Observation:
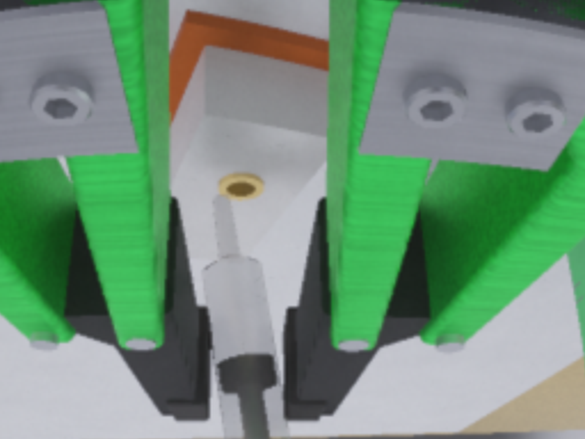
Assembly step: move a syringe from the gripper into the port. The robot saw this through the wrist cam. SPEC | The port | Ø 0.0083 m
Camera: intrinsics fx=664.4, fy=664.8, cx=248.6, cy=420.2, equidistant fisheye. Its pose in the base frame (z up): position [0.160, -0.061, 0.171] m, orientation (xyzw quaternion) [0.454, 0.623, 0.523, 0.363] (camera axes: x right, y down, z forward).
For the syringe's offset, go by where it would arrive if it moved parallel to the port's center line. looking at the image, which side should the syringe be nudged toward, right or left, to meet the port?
right

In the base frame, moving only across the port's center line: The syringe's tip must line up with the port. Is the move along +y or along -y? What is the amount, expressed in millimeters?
9 mm +y

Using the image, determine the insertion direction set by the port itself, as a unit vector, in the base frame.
[0.00, 0.00, -1.00]

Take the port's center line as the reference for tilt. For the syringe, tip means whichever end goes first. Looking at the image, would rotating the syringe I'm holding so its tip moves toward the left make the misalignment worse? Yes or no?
Yes

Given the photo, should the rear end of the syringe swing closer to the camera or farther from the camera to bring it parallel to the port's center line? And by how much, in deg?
1° farther

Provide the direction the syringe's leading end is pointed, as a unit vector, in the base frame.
[0.05, -0.11, -0.99]

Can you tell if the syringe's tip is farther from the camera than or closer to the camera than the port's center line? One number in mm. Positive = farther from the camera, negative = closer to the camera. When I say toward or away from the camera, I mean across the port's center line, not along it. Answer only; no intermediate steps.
-12

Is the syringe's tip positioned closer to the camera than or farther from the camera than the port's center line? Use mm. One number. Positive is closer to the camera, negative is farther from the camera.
12

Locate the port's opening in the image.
(241, 189)

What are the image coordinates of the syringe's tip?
(220, 198)

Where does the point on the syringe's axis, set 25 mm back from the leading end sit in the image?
(234, 285)

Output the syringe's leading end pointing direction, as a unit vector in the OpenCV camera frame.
[-0.14, -0.97, 0.20]

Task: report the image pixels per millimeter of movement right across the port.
3.6

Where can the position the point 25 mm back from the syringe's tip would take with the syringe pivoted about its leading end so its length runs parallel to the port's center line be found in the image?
(221, 286)

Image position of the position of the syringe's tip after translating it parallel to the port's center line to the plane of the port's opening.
(220, 166)

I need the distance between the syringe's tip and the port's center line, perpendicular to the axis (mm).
13
